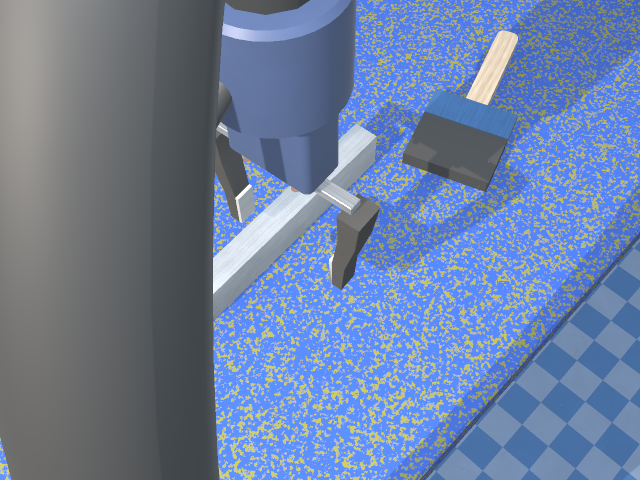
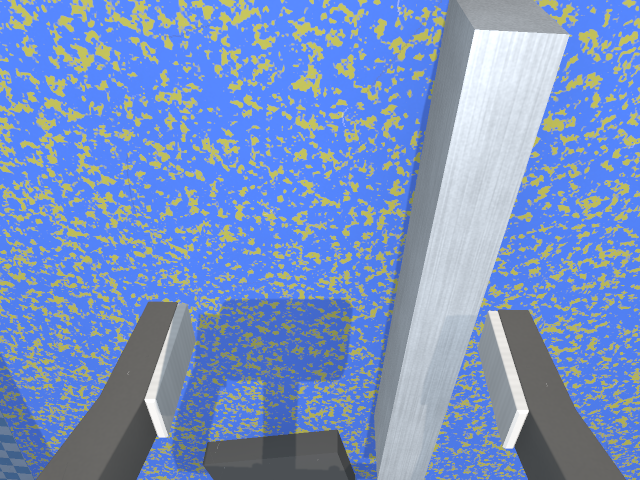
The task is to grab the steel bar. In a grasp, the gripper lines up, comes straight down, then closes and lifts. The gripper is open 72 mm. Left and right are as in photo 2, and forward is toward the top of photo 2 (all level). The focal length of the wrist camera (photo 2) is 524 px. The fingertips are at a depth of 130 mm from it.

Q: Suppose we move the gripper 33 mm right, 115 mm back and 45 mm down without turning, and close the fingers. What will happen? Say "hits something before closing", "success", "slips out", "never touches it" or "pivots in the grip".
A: pivots in the grip

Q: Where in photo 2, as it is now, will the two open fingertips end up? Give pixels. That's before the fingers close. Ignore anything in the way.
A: (325, 424) and (485, 429)

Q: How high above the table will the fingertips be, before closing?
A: 9 mm

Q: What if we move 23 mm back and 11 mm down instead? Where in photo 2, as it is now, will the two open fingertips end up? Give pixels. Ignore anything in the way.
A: (212, 347) and (458, 353)

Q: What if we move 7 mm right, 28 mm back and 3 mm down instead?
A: (233, 379) and (485, 386)
